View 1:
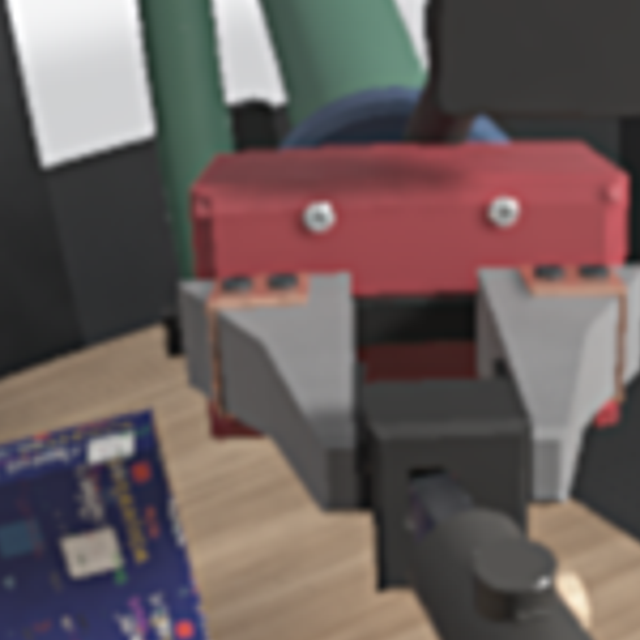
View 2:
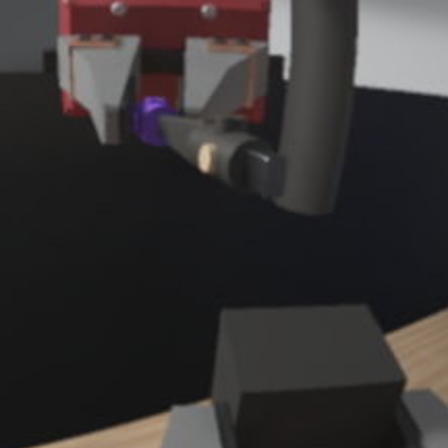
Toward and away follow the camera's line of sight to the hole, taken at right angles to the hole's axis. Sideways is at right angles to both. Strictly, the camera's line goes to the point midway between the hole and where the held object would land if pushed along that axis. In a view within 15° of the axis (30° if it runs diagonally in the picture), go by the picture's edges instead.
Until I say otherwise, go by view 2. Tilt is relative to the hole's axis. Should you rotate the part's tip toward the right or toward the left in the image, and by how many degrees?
Toward the left, 17°
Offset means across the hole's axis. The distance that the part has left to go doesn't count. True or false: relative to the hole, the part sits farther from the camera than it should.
False
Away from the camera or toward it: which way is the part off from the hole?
toward
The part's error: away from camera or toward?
Toward the camera.
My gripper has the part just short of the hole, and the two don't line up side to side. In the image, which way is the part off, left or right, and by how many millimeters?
Right, 8 mm
